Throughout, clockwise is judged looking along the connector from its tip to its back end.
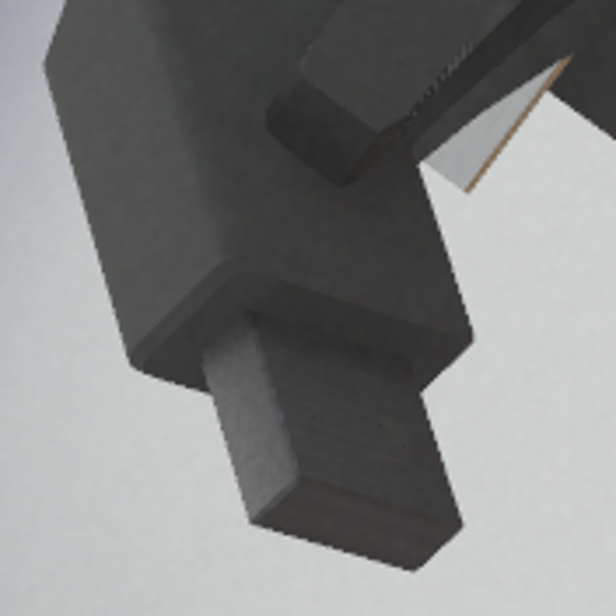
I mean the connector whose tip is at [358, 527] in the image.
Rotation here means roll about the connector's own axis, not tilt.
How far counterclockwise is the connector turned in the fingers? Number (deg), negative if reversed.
-10
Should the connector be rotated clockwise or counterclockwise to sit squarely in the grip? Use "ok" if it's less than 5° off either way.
counterclockwise
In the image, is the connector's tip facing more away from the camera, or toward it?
toward
